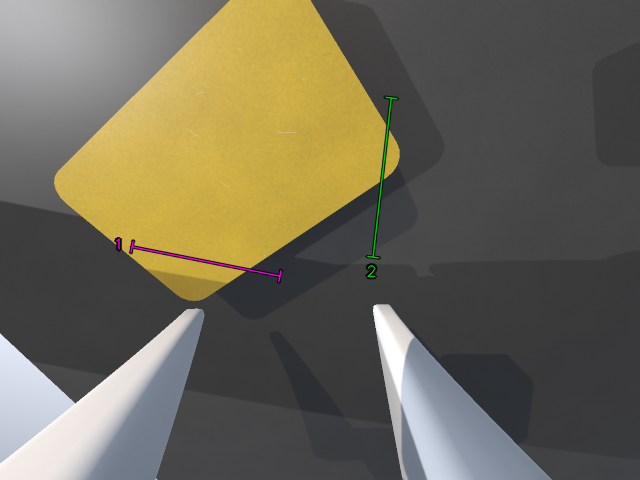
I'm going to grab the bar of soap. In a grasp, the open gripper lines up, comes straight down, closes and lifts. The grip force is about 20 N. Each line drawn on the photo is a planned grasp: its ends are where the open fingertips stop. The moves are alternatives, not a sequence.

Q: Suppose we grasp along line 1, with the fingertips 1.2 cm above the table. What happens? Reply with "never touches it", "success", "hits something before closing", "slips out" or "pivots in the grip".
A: slips out

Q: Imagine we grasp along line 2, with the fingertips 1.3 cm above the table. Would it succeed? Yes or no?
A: No
